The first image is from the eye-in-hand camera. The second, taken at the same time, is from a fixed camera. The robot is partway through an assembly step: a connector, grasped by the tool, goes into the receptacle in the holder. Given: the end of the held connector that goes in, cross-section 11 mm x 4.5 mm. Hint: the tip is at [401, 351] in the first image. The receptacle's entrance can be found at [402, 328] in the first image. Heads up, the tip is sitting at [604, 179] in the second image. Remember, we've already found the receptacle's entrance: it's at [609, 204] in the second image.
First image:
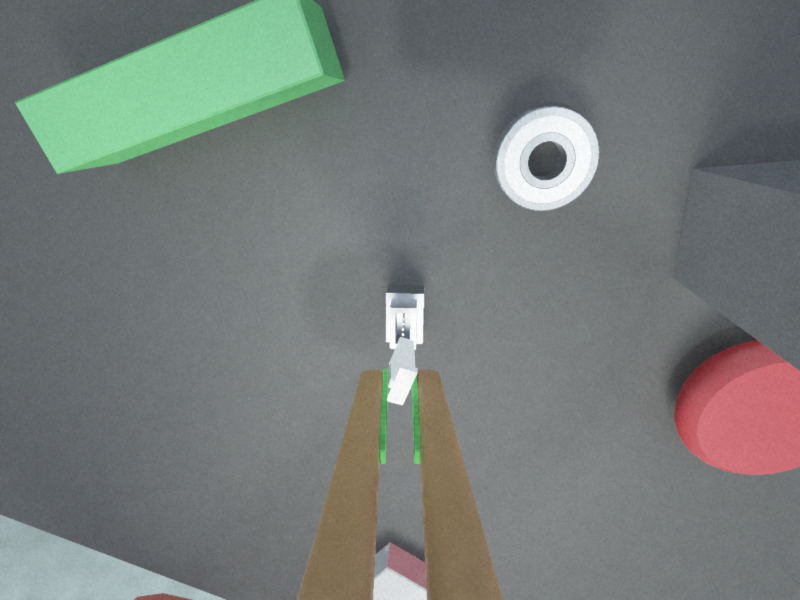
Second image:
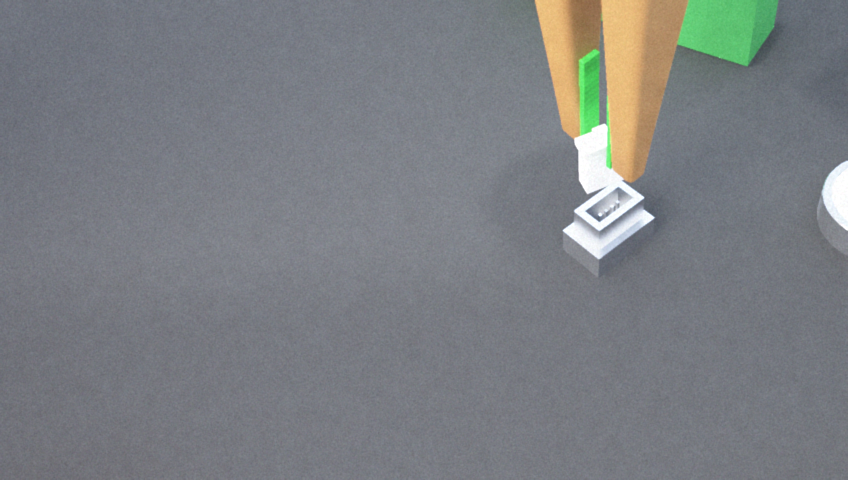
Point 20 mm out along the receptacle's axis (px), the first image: [397, 360]
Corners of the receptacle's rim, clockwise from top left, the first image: [395, 312], [410, 313], [410, 344], [395, 343]
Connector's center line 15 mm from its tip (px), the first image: [401, 383]
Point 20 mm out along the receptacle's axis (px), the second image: [610, 147]
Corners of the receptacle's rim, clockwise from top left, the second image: [584, 211], [618, 186], [633, 197], [599, 222]
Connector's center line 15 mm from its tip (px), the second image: [605, 141]
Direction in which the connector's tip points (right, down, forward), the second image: [0.13, 0.53, 0.84]
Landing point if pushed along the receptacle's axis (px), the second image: [603, 209]
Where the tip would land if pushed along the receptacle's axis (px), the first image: [404, 334]

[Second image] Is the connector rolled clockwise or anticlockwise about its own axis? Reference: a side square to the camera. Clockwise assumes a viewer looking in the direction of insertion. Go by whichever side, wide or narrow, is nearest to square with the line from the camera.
Anticlockwise

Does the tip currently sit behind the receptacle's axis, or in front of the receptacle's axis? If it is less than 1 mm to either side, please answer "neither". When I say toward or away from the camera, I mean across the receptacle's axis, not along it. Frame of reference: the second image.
In front

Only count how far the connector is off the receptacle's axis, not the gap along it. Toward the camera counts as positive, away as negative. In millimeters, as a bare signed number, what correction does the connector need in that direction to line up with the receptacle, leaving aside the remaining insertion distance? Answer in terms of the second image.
-2

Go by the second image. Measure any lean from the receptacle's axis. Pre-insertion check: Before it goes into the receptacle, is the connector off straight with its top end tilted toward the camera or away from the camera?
Its top end is tilted 7° toward the camera.

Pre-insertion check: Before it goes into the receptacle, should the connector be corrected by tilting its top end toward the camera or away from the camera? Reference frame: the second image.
Its top end should be tilted 7° away from the camera.

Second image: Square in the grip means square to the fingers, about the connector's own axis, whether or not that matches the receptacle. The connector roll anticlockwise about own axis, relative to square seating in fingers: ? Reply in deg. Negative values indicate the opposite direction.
-19

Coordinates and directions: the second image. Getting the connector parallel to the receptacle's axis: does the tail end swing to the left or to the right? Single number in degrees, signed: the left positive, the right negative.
0

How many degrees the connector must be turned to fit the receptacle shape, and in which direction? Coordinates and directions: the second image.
19° counterclockwise

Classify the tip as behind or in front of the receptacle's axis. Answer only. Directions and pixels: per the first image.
Behind

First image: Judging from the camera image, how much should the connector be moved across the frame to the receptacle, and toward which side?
1 mm toward the left
